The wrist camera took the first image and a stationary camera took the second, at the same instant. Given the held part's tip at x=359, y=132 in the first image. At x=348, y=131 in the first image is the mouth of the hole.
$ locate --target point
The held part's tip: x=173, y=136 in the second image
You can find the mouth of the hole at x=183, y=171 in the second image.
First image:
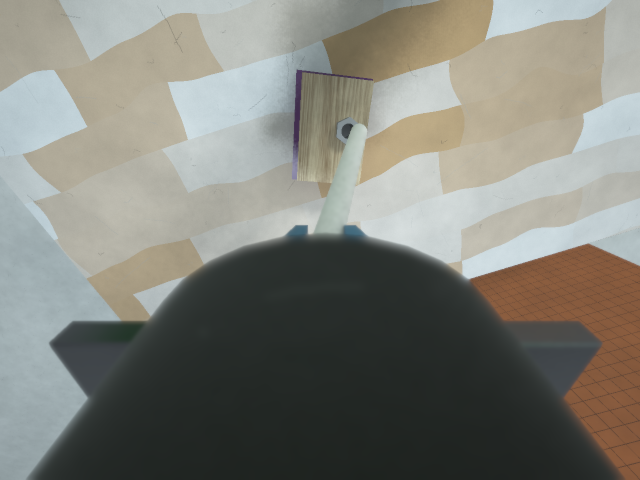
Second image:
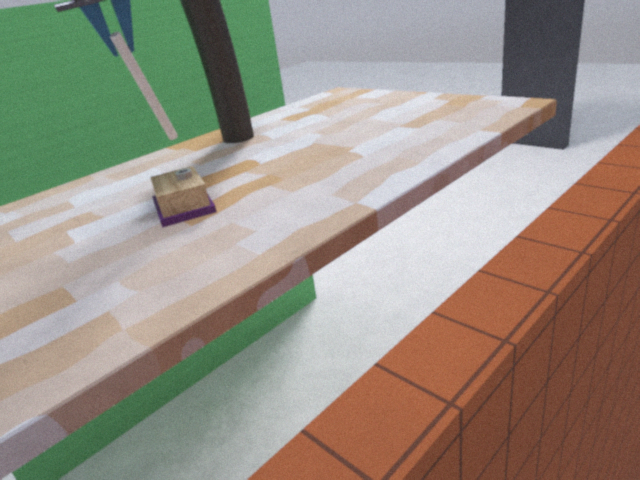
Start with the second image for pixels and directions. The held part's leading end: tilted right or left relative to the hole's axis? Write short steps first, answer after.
Leading end at x=173, y=136
50 mm back along its center line: x=154, y=103
If it were straight, that would be at x=162, y=96
The difference has a component of 9.4 px left
At about 0.86 px/mm, that's 9.4 / 0.86 = 10.9 mm
Its back end leans asin(10.9 / 50) = 13° that way, so its leading end points right
Answer: Right

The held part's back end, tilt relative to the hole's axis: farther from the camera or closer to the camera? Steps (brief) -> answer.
If it were straight, the held part would be seen about 77° from end-on
It's seen about 59° from end-on
Its back end leans 77 - 59 = 18° closer to the camera, so its leading end points farther from the camera
Answer: Closer
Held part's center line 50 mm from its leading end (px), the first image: x=350, y=162
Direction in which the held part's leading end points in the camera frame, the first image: [0.19, -0.64, 0.75]
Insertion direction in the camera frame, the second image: [0.13, 0.87, 0.47]
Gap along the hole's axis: 45.7 mm
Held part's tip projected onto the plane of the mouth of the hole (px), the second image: x=182, y=171
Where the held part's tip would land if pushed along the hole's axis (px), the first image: x=348, y=129
